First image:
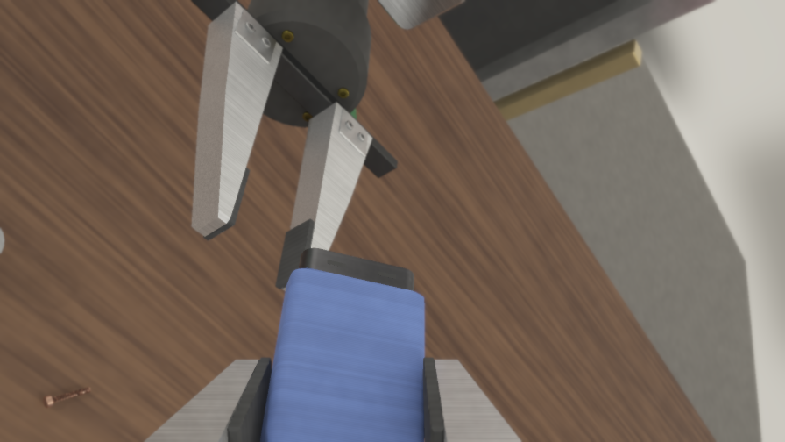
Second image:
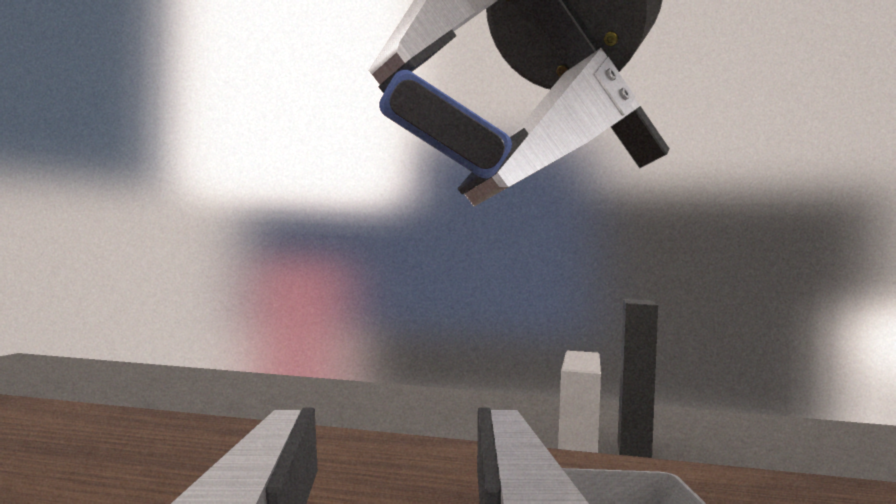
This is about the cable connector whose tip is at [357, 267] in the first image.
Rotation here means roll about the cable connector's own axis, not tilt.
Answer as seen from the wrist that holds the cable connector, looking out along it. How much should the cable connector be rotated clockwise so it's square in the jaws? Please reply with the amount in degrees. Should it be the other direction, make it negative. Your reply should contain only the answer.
-20

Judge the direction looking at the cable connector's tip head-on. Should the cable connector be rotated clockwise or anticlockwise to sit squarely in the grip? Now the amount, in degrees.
20° clockwise
